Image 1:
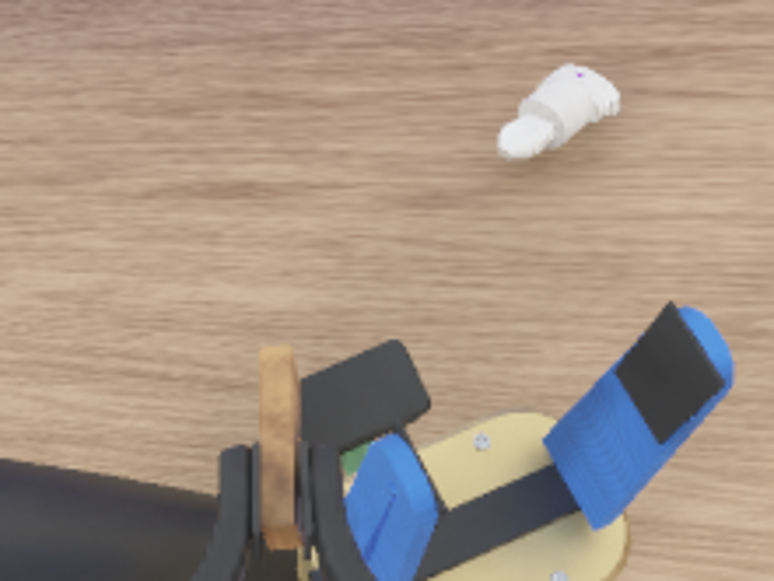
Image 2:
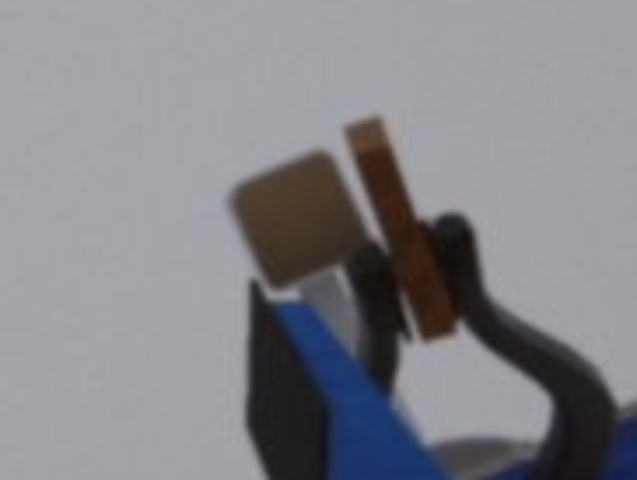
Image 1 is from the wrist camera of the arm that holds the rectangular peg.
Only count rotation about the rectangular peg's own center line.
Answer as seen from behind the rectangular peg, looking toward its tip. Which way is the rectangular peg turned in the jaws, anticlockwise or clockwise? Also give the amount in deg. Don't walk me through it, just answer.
10° anticlockwise
